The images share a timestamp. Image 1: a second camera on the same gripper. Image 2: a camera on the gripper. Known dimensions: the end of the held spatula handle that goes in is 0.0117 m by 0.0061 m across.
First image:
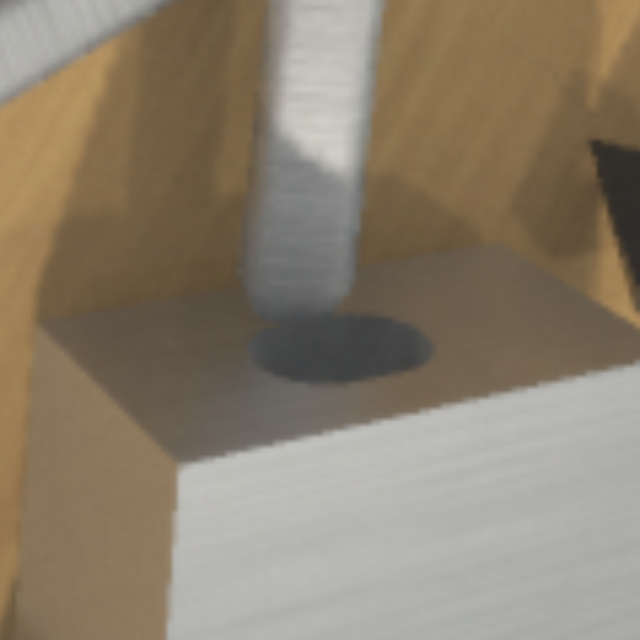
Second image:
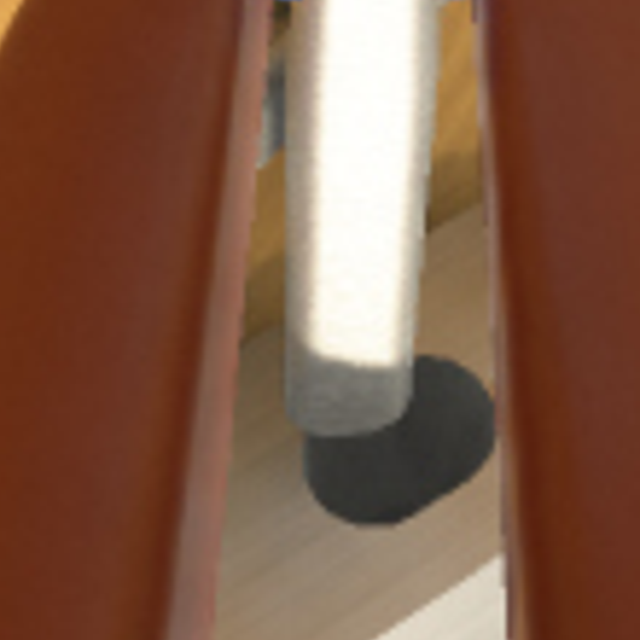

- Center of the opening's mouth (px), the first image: [341, 347]
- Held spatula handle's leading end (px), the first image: [291, 316]
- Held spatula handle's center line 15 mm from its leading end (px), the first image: [307, 169]
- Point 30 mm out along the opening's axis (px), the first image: [364, 52]
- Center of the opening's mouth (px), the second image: [400, 439]
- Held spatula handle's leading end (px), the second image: [345, 417]
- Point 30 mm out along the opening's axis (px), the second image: [403, 290]
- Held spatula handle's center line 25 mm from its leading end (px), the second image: [351, 286]
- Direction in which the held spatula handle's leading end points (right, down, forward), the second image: [-0.06, 0.68, 0.73]
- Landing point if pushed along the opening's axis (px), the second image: [345, 427]
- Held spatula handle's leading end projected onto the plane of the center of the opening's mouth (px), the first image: [290, 337]
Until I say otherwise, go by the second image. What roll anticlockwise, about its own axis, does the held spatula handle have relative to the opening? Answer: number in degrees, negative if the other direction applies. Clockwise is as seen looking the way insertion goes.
-27
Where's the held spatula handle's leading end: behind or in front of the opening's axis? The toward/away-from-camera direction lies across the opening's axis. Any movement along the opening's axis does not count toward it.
Behind
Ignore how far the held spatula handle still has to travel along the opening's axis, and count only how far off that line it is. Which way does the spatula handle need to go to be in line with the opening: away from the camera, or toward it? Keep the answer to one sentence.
It needs to go toward the camera.
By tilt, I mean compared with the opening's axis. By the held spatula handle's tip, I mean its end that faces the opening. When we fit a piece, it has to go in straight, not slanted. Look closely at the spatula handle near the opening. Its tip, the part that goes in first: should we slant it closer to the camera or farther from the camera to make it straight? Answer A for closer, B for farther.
B
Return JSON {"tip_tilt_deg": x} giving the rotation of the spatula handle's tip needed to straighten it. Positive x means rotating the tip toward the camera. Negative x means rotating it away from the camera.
{"tip_tilt_deg": -2}
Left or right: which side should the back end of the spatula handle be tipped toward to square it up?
Left
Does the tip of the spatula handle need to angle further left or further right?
Further right
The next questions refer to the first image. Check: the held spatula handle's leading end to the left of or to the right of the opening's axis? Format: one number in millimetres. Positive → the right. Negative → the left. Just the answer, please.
-5.2
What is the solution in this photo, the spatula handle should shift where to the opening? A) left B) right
B
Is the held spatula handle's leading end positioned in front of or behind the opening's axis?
Behind
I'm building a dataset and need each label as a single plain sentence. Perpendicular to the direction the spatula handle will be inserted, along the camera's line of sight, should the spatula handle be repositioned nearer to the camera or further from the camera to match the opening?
It should be repositioned nearer to the camera.
